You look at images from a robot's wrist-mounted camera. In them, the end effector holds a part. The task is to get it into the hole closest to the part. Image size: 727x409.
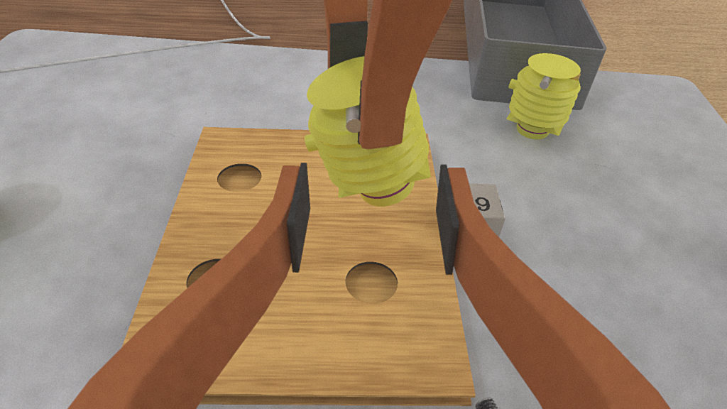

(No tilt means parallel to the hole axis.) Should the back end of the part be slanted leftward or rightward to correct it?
It should be slanted rightward.
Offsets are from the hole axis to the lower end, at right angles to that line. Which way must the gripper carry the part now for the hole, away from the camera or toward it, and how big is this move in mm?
Toward the camera, 5.4 mm.
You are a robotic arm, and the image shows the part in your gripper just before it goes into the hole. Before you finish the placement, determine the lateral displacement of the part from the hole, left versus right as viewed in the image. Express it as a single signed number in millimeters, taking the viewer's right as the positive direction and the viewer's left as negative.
+3.5 mm
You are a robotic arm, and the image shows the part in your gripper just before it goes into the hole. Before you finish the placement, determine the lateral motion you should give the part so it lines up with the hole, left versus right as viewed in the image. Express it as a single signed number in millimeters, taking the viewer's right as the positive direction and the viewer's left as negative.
-3.5 mm
